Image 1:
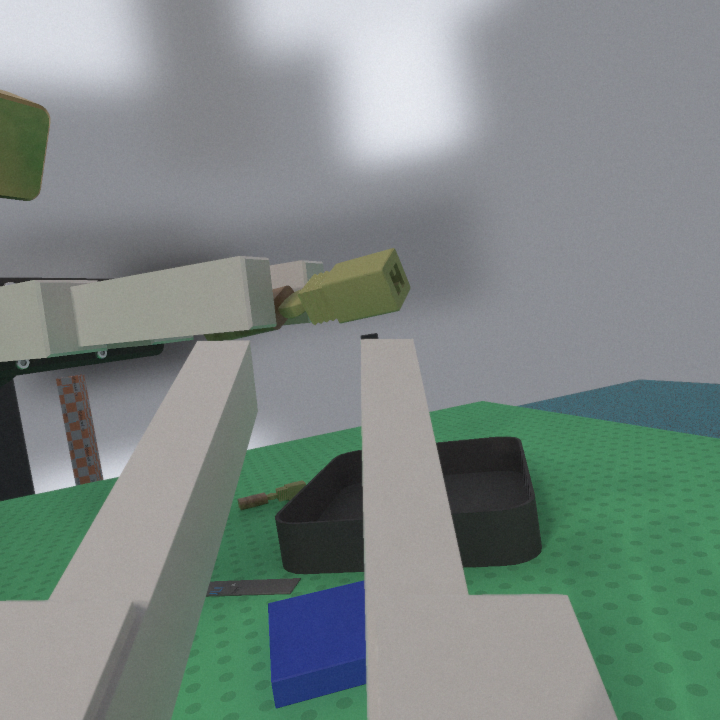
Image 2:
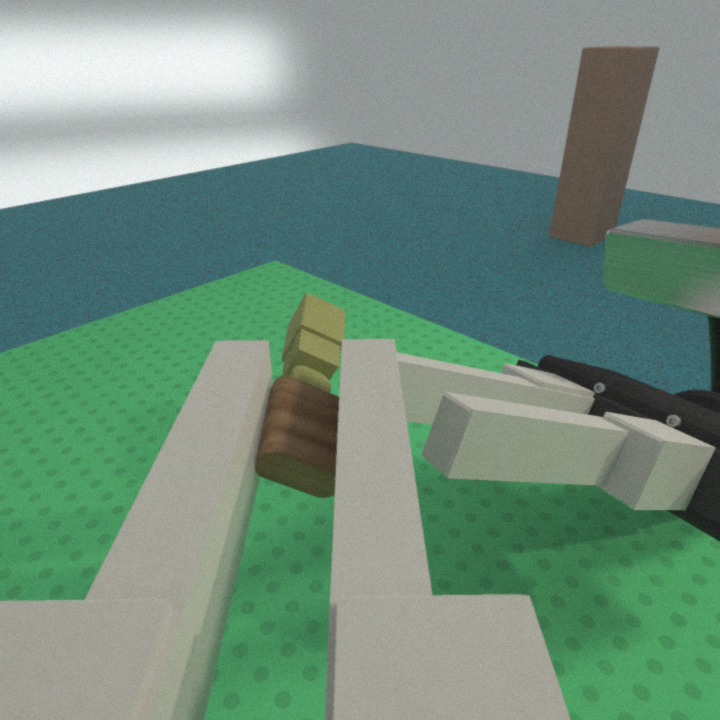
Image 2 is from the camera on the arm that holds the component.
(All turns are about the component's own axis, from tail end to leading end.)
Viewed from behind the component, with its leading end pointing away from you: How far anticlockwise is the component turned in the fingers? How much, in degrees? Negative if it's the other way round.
-29
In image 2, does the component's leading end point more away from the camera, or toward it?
away
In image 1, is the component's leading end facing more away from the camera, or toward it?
toward
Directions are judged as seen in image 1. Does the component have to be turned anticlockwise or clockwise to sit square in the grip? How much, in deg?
clockwise, 29°
